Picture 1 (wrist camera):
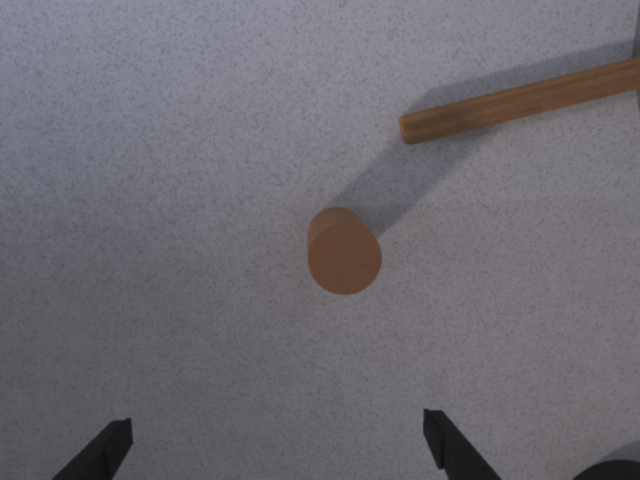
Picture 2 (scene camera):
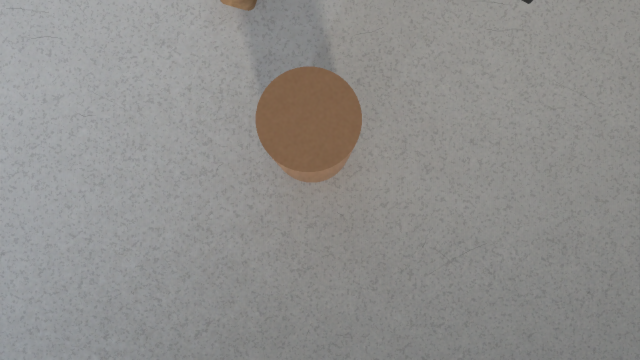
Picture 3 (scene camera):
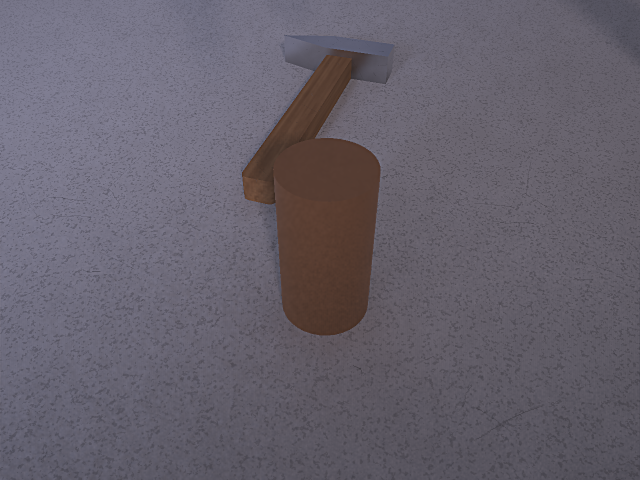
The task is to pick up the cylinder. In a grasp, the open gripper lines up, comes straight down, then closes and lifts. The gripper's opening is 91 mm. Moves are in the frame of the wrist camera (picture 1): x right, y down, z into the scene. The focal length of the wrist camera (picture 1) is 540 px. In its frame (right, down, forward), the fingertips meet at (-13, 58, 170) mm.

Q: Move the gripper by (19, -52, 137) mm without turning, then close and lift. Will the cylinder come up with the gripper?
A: Yes
